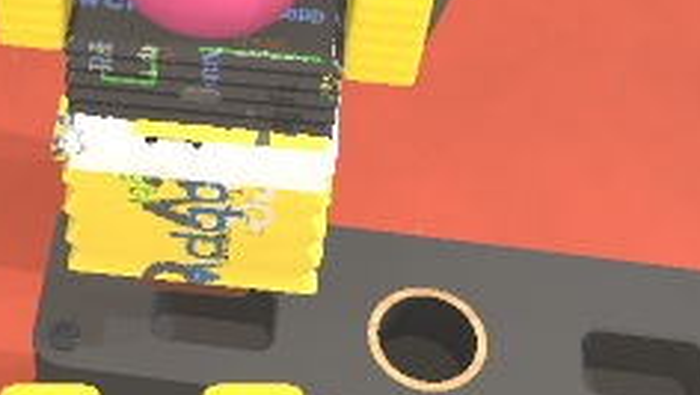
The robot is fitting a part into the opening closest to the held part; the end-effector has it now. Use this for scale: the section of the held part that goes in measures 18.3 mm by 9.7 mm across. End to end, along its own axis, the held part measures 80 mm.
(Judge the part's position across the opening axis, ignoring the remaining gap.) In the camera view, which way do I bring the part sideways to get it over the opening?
To the right

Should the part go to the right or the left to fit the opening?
It should go to the right.

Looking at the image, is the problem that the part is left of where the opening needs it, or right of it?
It's left of it.

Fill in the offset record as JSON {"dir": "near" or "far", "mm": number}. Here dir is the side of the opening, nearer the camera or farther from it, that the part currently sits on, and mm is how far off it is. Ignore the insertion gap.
{"dir": "far", "mm": 1}

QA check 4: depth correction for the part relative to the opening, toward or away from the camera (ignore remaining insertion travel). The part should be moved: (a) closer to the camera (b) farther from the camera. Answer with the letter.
a
